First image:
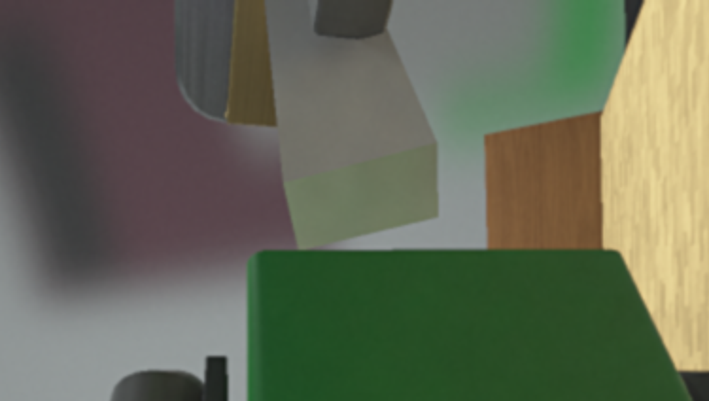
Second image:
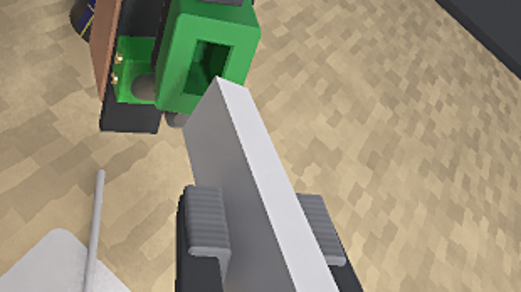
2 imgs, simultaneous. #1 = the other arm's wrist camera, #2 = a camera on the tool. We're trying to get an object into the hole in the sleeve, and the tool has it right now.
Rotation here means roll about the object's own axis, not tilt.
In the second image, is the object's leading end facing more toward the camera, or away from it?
Away
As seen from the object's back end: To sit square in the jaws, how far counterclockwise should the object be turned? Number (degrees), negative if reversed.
+21
